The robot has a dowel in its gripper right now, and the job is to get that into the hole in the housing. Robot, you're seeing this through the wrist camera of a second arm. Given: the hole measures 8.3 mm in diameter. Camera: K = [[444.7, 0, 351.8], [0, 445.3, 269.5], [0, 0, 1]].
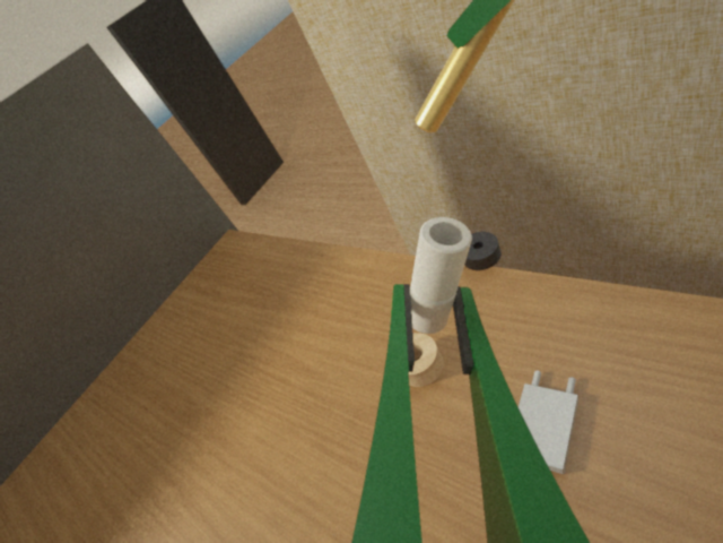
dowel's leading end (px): (424, 127)
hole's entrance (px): (446, 233)
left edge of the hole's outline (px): (429, 230)
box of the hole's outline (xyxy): [429, 221, 463, 245]
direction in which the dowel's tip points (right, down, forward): [-0.40, 0.67, 0.63]
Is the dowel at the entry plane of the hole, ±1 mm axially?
no
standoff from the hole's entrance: 14.9 mm
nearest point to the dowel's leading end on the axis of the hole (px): (457, 184)
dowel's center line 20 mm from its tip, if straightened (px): (436, 45)
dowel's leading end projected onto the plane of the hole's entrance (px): (418, 175)
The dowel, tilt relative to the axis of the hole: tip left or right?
left
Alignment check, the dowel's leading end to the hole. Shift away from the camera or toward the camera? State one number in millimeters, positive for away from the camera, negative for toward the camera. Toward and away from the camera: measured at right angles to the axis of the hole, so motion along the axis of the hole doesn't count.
-21.5
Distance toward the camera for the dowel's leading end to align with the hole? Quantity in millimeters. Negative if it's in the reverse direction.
21.5
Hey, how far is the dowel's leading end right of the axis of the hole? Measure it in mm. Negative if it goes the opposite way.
-9.8
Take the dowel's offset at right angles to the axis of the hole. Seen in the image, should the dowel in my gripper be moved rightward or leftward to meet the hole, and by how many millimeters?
Rightward, 9.8 mm
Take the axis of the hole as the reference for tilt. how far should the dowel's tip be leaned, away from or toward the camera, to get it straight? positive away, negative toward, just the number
+11°
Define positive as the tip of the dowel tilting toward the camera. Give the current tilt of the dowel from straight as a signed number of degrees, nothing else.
11
